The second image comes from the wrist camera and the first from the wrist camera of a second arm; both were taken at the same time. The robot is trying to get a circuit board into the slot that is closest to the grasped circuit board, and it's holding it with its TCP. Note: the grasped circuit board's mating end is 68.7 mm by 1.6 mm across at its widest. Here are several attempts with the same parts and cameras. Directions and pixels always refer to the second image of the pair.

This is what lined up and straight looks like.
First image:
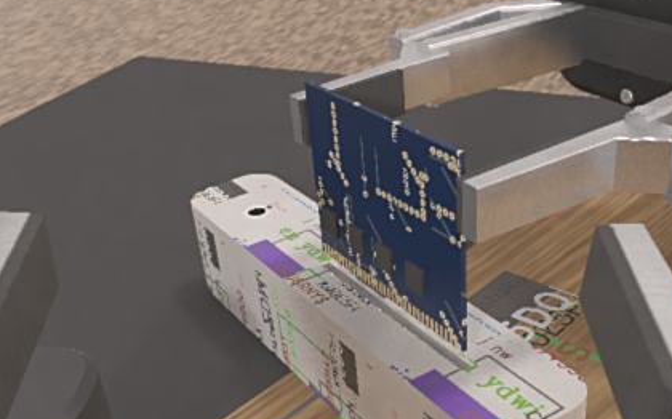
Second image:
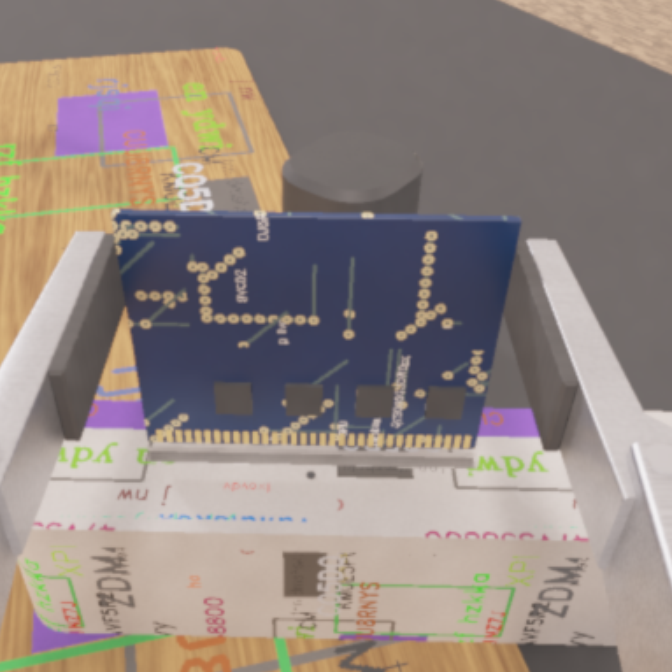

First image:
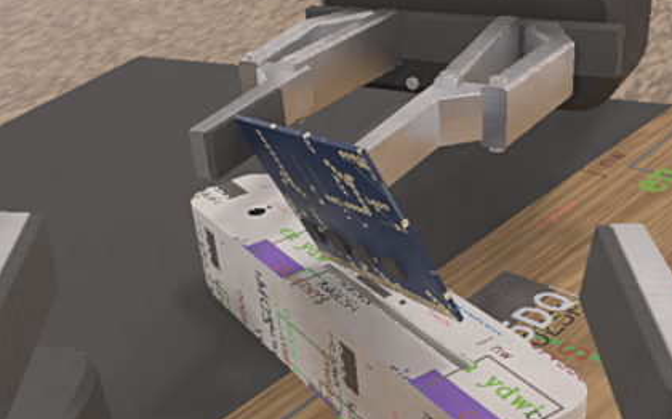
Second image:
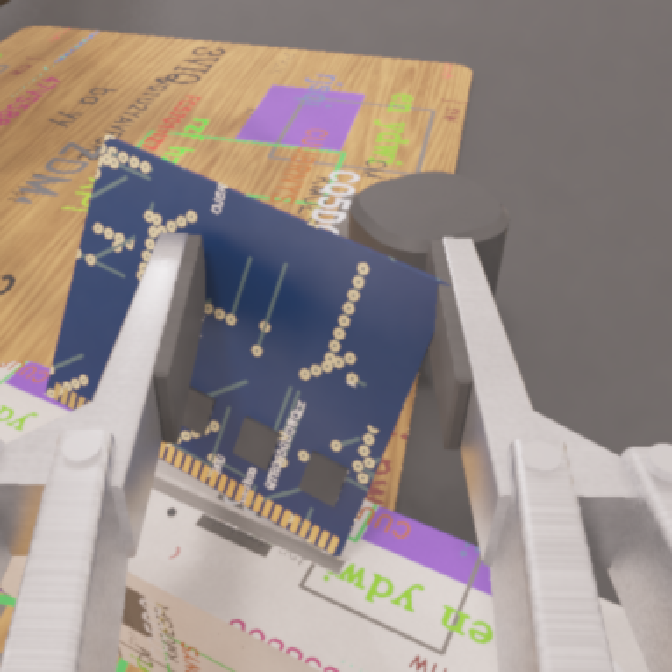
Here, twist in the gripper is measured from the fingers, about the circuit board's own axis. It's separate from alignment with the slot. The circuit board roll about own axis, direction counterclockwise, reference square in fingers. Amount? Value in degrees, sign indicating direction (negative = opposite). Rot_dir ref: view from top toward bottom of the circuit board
-22
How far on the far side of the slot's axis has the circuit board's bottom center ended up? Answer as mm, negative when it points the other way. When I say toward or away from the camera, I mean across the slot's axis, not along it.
-1
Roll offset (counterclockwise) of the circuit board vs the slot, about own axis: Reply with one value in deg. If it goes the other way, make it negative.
2
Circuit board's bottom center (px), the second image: (185, 470)
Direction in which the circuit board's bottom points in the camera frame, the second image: [-0.31, 0.89, 0.34]

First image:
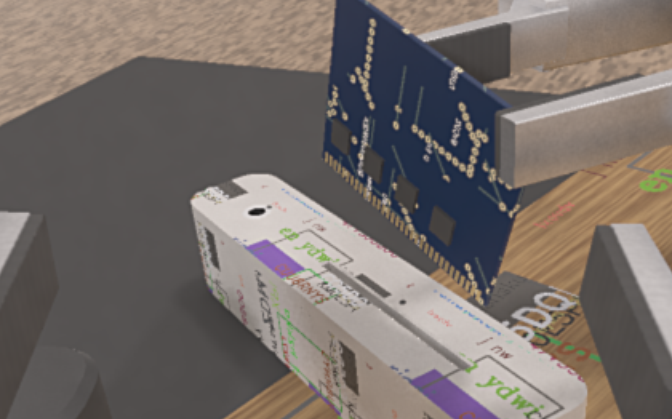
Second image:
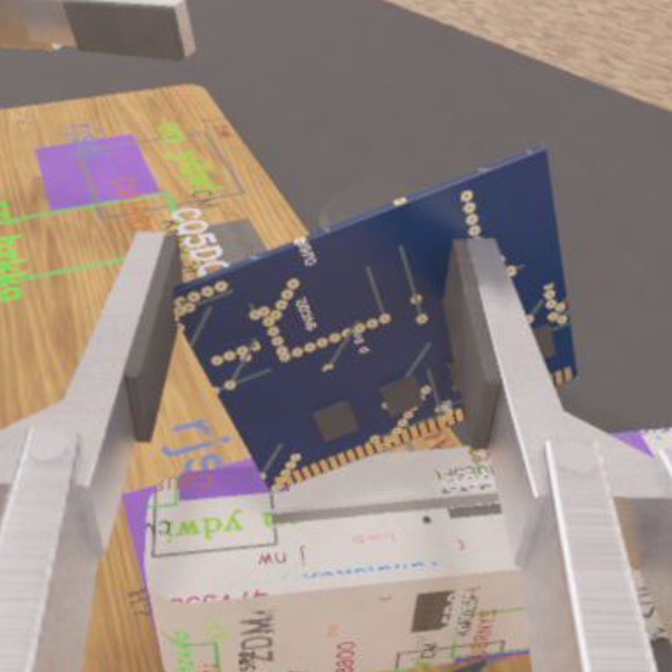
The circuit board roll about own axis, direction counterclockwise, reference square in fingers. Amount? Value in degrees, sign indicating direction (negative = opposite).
13
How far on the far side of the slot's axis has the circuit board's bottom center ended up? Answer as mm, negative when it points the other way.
-4
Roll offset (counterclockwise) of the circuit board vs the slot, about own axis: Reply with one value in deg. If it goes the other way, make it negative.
5
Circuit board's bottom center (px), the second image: (422, 433)
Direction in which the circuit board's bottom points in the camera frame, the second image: [0.30, 0.74, 0.60]
